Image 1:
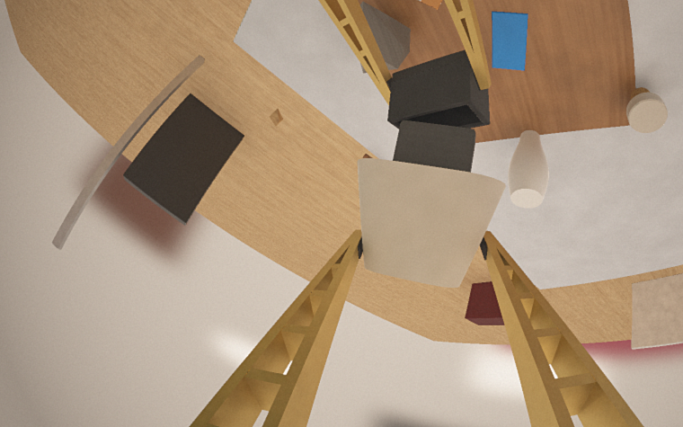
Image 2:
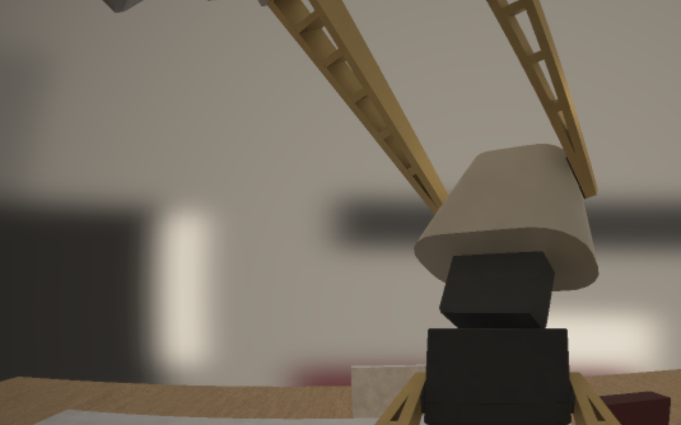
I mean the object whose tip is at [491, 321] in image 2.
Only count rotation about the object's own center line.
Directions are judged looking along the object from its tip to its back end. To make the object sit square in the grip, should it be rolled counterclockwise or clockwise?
Counterclockwise
